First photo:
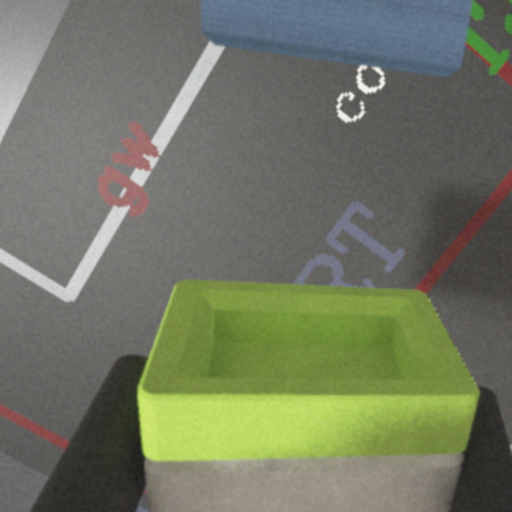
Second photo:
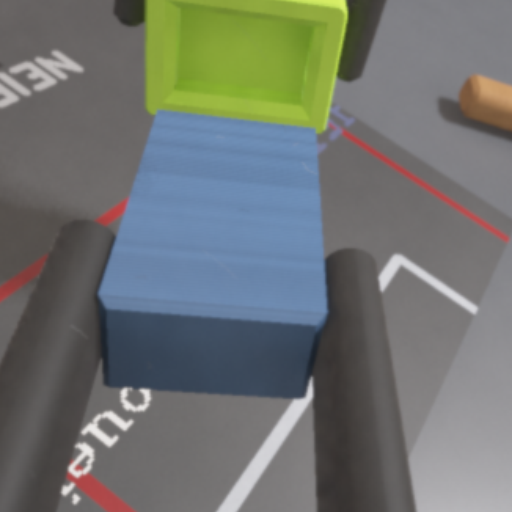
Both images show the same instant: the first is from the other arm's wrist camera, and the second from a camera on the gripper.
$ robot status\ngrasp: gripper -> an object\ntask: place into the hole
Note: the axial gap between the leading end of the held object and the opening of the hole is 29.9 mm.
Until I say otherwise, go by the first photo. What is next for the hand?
It's lined up and straight, so slide it straight in.

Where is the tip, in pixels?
[329, 57]

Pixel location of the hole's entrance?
[313, 330]

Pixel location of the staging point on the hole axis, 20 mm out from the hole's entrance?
[327, 162]

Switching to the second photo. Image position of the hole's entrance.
[242, 63]

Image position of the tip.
[234, 156]

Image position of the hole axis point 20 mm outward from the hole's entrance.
[234, 120]

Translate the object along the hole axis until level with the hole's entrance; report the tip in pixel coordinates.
[245, 64]

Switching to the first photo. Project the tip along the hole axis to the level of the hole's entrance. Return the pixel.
[308, 330]

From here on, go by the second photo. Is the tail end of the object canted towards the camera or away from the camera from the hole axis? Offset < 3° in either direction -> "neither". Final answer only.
neither
